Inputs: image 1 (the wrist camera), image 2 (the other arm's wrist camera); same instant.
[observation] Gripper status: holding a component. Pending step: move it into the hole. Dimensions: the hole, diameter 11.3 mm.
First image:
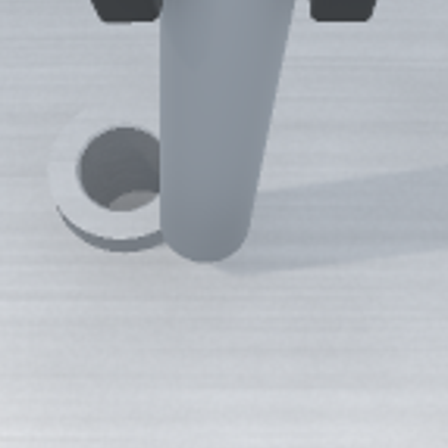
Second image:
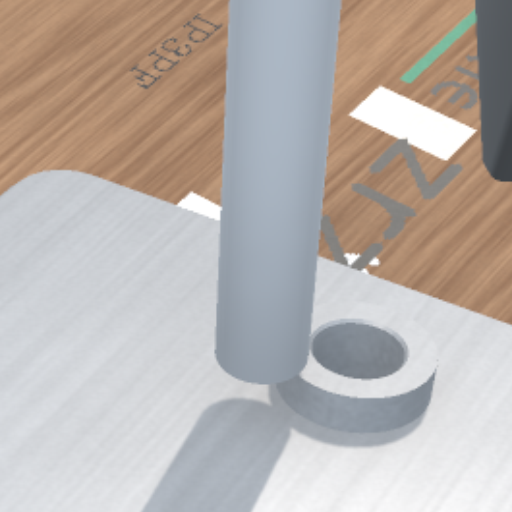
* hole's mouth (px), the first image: (123,167)
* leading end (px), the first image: (204,220)
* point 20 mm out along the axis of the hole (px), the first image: (105,100)
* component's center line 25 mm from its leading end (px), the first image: (212,139)
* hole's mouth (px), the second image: (358,348)
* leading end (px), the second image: (261,353)
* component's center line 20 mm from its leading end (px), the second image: (271,211)
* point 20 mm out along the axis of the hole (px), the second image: (381,204)
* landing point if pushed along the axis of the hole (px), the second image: (259,370)
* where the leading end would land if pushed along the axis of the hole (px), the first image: (205,226)

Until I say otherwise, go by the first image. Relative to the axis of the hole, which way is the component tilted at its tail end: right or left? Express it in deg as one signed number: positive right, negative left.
4

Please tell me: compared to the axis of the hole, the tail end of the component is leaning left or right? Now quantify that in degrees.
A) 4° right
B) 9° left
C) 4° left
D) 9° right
A

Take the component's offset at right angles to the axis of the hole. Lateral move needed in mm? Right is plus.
-8.5 mm

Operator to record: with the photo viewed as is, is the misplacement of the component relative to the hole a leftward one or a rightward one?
Rightward

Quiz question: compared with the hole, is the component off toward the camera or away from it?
Toward it

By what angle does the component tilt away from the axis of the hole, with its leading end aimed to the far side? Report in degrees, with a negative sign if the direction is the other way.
1

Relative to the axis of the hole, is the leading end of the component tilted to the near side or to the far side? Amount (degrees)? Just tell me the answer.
1° to the far side

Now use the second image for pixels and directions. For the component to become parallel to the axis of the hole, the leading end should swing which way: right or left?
left

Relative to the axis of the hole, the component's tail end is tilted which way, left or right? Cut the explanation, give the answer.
left

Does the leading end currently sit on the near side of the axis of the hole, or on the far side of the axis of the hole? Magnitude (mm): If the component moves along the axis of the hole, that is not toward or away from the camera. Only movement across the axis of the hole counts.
6.8 mm to the near side

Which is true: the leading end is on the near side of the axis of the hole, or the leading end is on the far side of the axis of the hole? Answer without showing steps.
near side

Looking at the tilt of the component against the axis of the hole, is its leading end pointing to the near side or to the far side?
far side

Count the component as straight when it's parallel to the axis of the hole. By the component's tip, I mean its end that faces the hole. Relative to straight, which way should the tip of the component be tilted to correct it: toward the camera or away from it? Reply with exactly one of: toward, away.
toward
